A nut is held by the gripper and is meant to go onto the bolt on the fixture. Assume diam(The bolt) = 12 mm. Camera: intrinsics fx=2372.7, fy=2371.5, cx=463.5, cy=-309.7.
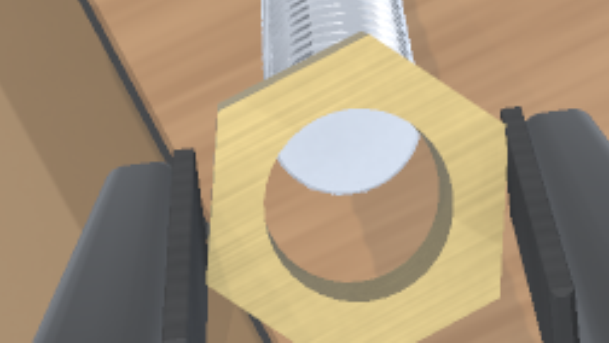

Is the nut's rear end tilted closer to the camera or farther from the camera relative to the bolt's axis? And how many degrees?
Closer, 20°

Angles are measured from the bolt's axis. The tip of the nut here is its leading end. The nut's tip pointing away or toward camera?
away

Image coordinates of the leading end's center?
(350, 191)

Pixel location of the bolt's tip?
(344, 124)

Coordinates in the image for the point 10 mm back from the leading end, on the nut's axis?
(358, 204)

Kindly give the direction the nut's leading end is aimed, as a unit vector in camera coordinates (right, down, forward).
[-0.10, 0.12, 0.99]

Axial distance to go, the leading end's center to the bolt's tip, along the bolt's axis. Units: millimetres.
11.3 mm

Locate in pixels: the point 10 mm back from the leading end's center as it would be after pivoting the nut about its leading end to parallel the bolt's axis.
(357, 256)

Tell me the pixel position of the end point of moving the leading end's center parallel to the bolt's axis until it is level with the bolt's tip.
(343, 125)
